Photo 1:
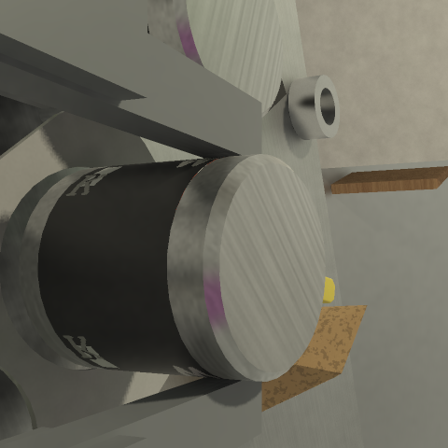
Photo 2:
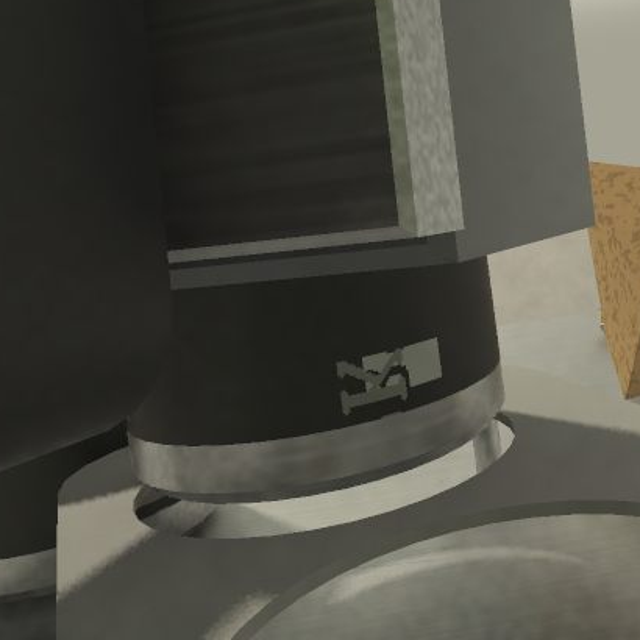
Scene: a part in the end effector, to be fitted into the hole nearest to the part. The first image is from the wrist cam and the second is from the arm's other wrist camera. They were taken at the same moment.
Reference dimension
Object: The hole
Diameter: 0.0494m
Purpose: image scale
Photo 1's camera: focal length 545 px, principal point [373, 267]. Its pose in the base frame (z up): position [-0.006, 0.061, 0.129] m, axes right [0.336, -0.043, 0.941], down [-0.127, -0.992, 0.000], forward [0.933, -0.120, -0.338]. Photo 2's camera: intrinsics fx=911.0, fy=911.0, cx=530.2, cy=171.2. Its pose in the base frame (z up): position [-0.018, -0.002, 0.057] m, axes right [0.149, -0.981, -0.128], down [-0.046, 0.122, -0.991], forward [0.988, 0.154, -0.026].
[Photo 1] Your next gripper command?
It's lined up and straight, so push it straight in.
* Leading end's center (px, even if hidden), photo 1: [106, 267]
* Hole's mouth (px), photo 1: [97, 268]
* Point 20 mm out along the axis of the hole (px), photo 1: [163, 268]
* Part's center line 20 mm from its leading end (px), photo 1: [173, 267]
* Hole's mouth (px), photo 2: [332, 456]
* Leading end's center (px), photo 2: [329, 435]
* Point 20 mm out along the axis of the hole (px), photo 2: [312, 308]
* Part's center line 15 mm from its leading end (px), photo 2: [313, 325]
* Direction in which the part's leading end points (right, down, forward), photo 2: [0.13, 0.99, 0.03]
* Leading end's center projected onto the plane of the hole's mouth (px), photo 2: [331, 456]
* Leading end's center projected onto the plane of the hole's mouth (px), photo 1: [97, 267]
